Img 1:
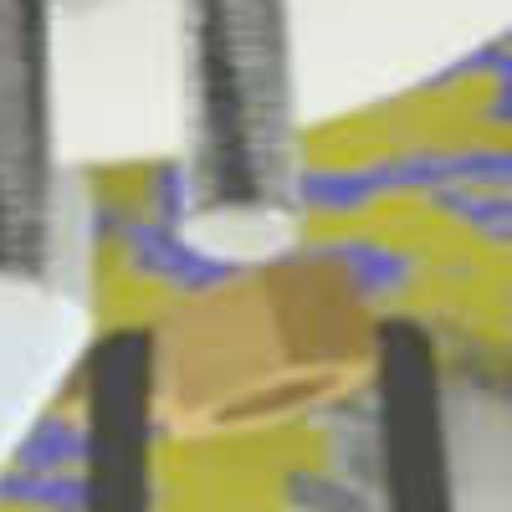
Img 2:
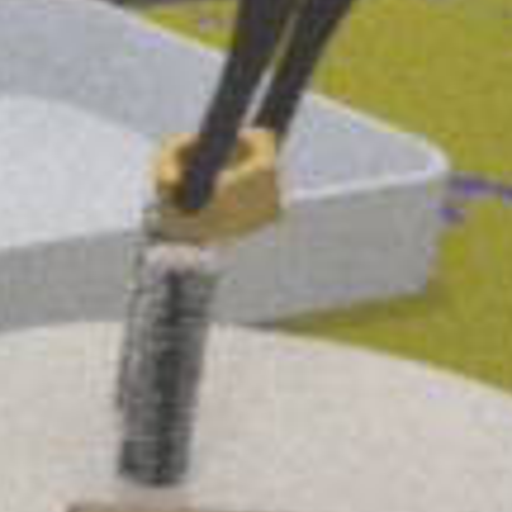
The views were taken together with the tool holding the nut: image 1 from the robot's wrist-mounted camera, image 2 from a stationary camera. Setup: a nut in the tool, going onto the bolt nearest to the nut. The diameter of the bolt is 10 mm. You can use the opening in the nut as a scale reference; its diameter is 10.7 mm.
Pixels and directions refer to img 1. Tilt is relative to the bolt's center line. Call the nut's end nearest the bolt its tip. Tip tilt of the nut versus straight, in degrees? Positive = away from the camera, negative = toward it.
-11°

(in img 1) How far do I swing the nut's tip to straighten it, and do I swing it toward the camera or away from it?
11°, away from the camera

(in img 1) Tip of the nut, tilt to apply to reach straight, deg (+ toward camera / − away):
-11°

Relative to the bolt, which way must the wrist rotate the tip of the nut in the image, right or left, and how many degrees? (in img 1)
Right, 15 degrees

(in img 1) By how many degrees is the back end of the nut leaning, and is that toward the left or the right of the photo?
15°, toward the right.

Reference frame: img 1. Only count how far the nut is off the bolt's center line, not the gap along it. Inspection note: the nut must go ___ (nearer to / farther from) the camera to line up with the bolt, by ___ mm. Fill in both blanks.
Farther from, 4.0 mm
